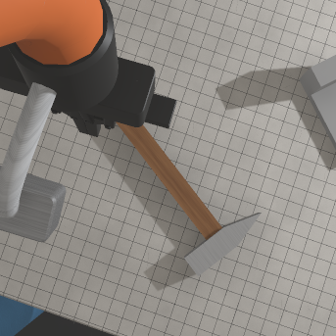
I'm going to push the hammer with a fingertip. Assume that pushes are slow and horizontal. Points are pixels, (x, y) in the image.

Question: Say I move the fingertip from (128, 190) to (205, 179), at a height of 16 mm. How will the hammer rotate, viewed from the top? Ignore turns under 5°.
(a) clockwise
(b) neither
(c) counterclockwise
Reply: a
